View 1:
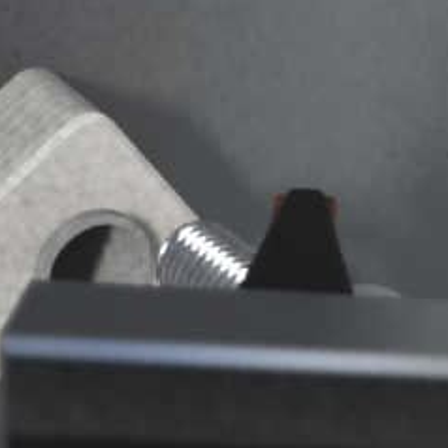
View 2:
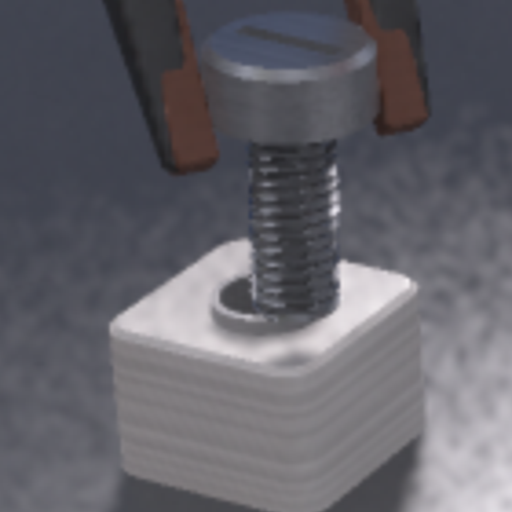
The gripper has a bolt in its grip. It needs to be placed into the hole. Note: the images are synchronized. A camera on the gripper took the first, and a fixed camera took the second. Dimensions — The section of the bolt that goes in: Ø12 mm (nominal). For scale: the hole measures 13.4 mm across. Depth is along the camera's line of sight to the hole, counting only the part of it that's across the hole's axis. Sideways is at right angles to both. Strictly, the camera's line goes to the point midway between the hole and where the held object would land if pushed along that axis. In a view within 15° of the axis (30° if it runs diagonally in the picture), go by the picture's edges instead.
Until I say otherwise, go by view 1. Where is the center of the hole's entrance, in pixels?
[97, 271]
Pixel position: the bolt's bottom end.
[193, 259]
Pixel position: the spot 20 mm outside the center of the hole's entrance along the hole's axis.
[161, 342]
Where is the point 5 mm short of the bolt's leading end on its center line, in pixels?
[209, 273]
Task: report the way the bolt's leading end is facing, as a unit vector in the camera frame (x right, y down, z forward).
[-0.55, -0.15, 0.82]
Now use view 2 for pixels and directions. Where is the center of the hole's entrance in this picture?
[267, 293]
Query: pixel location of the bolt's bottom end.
[296, 306]
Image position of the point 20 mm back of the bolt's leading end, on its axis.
[292, 169]
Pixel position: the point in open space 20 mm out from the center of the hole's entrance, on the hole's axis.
[256, 161]
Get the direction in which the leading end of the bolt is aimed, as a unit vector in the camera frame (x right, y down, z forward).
[-0.04, 0.92, 0.40]
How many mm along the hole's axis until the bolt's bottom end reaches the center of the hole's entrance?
3.7 mm
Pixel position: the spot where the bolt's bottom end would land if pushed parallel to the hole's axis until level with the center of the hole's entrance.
[298, 330]
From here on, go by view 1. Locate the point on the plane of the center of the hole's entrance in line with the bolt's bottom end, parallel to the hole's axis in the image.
[181, 248]
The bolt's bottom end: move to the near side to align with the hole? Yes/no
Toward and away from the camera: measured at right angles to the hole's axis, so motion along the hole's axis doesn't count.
Yes
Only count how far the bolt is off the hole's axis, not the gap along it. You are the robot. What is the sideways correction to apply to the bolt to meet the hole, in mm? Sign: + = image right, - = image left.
-9.9 mm
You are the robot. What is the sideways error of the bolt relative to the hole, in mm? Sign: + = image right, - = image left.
+9.9 mm
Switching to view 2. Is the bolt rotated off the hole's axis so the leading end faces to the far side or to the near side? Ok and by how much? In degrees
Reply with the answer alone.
1 deg to the near side
